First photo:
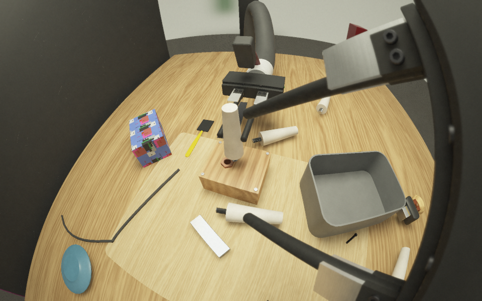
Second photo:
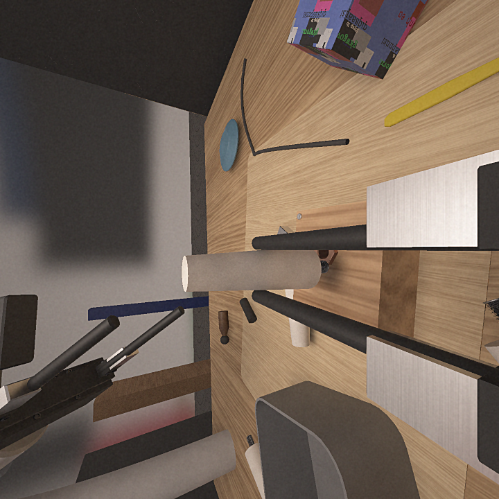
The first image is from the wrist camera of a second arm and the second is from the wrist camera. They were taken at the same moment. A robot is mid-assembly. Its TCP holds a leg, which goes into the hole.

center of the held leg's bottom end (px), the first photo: [234, 159]
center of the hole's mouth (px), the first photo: [227, 161]
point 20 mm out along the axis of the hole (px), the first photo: [226, 153]
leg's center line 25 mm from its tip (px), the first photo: [233, 149]
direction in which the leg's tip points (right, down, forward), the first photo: [0.04, 0.65, 0.76]
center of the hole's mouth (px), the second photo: [322, 251]
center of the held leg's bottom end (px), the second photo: [324, 266]
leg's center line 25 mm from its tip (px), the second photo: [298, 268]
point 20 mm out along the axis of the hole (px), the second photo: [303, 251]
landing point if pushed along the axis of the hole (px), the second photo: [327, 266]
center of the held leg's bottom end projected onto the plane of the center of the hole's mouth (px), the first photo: [234, 160]
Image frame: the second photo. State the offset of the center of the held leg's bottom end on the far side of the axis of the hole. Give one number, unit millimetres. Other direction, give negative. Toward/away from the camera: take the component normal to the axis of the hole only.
-4
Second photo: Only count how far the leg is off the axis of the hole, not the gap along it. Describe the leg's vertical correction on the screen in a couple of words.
Move it up
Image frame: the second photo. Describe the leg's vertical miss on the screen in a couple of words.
Too far down
